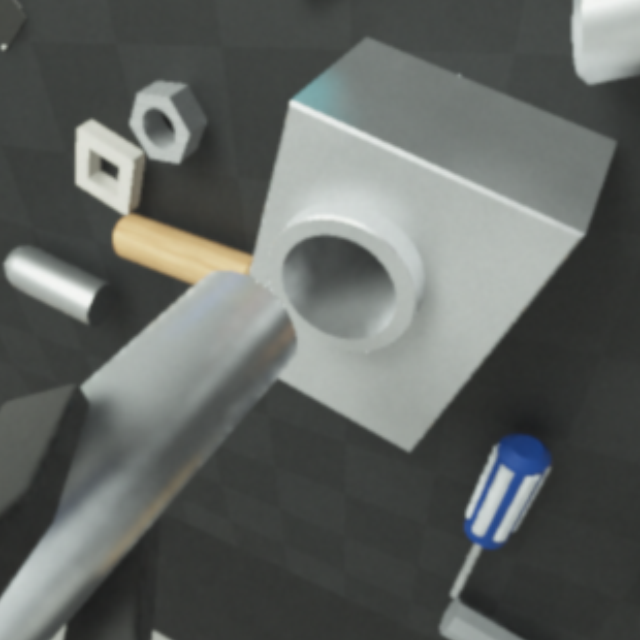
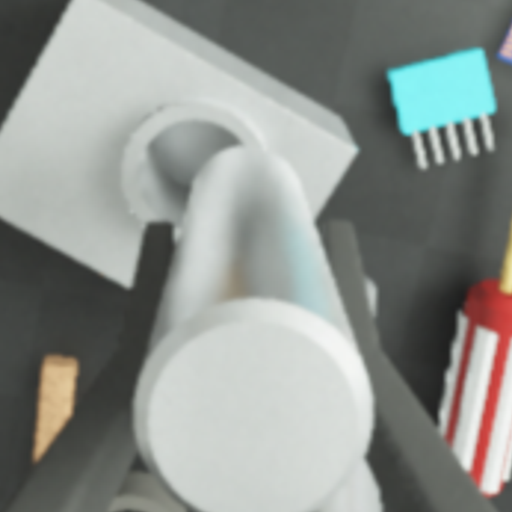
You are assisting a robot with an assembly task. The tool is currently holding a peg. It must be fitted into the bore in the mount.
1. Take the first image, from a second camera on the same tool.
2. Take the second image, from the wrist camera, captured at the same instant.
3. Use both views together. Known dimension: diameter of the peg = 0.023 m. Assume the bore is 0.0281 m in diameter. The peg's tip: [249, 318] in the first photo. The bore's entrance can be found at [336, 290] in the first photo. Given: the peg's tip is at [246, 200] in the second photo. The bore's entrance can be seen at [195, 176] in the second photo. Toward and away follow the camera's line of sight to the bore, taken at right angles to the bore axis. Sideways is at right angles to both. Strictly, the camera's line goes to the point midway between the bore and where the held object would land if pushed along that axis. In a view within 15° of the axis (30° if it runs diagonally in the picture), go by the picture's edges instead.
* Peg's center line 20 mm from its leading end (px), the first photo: [185, 383]
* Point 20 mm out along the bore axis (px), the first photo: [297, 343]
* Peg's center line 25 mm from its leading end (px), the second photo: [247, 231]
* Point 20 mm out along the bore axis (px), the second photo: [190, 201]
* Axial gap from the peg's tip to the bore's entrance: 28 mm
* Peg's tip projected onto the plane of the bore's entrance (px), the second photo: [246, 164]
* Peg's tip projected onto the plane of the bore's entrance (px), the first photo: [313, 242]
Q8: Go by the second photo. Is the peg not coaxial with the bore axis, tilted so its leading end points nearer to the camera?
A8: No
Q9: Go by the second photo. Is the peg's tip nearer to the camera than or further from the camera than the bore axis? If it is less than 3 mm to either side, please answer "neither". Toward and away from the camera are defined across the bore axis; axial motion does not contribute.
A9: Nearer
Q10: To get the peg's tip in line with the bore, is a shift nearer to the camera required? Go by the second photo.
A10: No
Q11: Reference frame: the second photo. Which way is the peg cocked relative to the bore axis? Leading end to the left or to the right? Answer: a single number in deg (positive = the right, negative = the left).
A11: 0
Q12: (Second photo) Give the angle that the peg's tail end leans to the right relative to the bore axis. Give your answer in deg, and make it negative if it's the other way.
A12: 0
